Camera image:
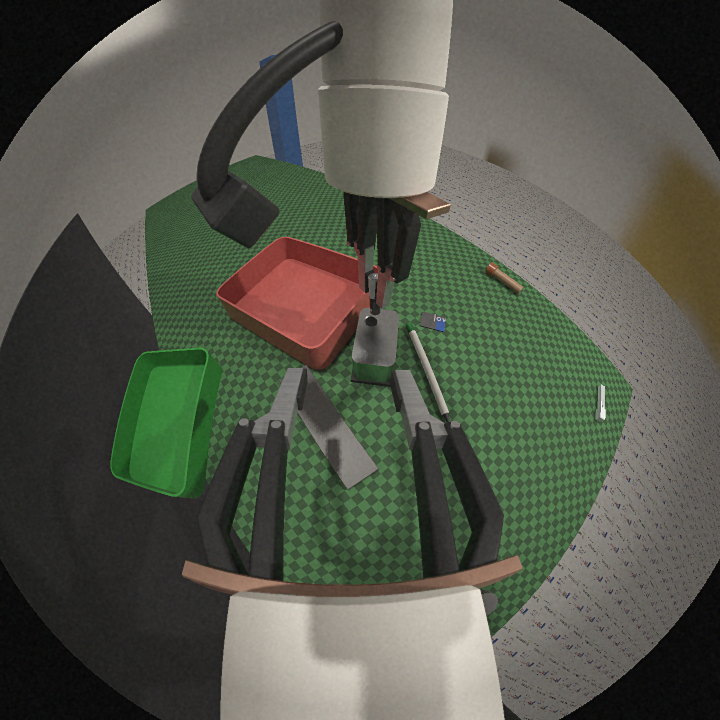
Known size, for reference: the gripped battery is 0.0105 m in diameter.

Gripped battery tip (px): x=375, y=312
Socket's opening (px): x=371, y=320
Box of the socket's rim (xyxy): [364, 316, 377, 325]
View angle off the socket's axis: 38.4 degrees
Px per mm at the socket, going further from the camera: 0.7
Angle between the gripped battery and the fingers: 8.9 degrees
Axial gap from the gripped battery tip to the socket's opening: 1.41 cm
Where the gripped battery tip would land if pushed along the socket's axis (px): x=374, y=320
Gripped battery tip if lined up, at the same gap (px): x=371, y=312
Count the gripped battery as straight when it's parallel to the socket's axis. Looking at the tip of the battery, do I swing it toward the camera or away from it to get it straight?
Away
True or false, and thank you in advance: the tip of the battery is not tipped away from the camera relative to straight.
True
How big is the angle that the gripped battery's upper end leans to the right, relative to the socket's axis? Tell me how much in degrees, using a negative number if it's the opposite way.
-3.3
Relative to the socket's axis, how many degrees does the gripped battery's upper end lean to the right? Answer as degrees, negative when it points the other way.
-3.3
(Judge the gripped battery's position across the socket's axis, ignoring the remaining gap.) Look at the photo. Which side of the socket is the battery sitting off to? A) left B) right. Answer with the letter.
B
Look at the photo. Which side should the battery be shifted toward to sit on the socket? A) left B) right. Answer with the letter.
A
